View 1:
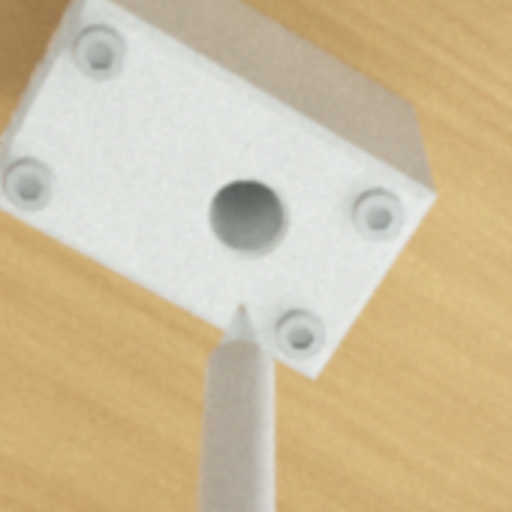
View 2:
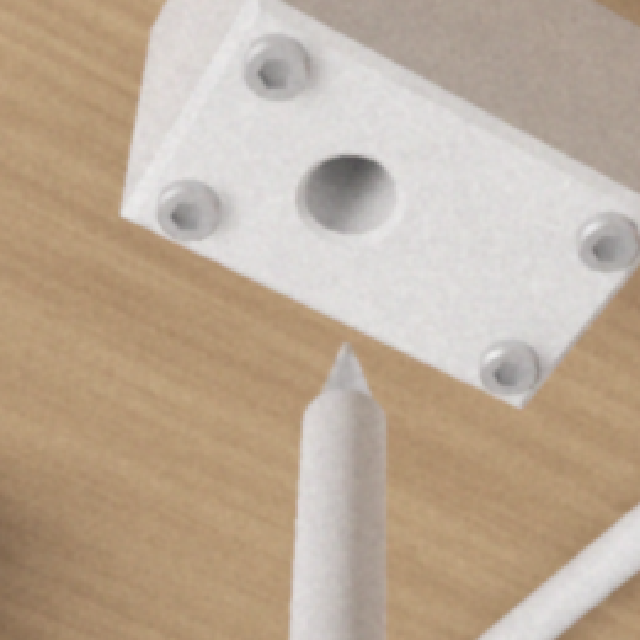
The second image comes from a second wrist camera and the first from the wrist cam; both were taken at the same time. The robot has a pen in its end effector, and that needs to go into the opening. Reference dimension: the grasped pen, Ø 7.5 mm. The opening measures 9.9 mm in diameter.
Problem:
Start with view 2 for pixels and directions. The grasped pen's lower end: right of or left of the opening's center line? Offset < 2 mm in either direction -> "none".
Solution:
none
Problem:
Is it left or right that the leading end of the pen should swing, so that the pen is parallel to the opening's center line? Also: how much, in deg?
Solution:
0 degrees
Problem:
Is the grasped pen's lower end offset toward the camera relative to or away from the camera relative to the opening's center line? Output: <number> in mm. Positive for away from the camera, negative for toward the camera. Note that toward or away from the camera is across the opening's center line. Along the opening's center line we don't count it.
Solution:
-1
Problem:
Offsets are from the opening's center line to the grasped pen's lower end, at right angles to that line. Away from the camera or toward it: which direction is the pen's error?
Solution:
Toward the camera.
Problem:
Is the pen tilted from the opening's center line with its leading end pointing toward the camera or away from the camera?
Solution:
away
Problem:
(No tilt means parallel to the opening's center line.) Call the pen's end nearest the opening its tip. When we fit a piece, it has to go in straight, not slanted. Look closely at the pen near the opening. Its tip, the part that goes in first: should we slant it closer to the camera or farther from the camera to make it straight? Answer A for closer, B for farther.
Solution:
A
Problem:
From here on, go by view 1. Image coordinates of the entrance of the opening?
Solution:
(245, 217)
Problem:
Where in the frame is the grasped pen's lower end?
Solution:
(241, 305)
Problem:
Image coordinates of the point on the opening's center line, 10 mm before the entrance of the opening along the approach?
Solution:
(244, 245)
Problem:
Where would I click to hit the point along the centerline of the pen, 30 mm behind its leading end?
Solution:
(237, 450)
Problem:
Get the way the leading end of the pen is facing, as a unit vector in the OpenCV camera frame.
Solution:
[0.00, -0.59, 0.81]
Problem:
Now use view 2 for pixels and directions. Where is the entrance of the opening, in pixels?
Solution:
(350, 200)
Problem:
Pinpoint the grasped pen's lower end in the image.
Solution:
(347, 345)
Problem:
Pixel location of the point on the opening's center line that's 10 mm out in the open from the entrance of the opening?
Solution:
(349, 253)
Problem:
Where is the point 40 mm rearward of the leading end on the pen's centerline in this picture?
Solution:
(339, 597)
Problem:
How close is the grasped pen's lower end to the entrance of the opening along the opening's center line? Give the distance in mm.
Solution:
27 mm
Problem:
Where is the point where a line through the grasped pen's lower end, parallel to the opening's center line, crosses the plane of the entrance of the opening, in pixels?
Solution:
(350, 191)
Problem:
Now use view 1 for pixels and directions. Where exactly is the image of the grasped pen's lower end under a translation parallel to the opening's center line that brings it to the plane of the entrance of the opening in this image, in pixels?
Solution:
(245, 225)
